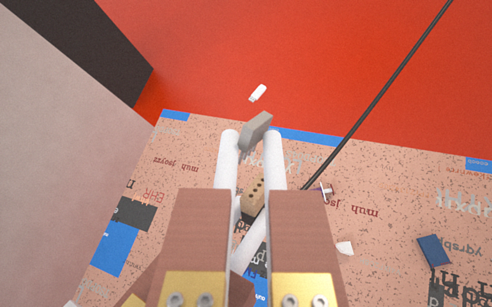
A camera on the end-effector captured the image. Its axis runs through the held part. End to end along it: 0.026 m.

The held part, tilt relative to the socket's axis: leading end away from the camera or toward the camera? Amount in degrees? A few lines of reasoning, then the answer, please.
Leading end at (246, 156)
20 mm back along its center line: (255, 129)
If it were straight, that would be at (244, 127)
The difference has a component of 0.4 px toward the camera
At about 1.09 px/mm, that's 0.4 / 1.09 = 0.4 mm
Its rear end leans asin(0.4 / 20) = 1° that way, so its leading end points away from the camera
Answer: away, 1°
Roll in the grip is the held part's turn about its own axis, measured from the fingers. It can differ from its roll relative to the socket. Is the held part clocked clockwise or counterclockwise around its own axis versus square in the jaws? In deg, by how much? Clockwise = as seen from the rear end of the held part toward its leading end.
clockwise, 31°
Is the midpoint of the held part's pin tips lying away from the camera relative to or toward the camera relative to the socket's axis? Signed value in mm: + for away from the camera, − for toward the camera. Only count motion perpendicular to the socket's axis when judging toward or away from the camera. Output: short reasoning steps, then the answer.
Leading end at (246, 156), socket at (257, 187)
Gap along the axis ≈ 24.1 mm
Pushed straight in, it lands at (248, 185)
Its miss has a component of 2.3 px away from the camera
Scale that way ≈ 1.18 px/mm
Offset = 2.3 / 1.18 = 1.9 mm
Answer: 1.9
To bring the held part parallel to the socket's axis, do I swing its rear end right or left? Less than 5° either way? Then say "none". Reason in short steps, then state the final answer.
Leading end at (246, 156)
20 mm back along its center line: (255, 129)
If it were straight, that would be at (244, 127)
The difference has a component of 11.4 px right
At about 1.91 px/mm, that's 11.4 / 1.91 = 6.0 mm
Its rear end leans asin(6.0 / 20) = 17° that way, so its leading end points left
Answer: left
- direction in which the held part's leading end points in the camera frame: [-0.27, 0.73, 0.63]
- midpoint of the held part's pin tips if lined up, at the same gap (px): (256, 158)
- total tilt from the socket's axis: 17°
